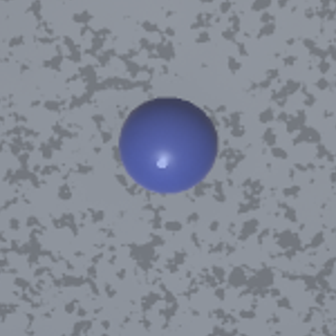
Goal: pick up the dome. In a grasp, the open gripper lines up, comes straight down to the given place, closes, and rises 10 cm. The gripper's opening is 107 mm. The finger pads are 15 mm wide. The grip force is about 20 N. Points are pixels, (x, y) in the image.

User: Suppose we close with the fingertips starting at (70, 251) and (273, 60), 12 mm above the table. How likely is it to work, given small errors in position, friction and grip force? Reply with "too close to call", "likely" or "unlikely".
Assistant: too close to call
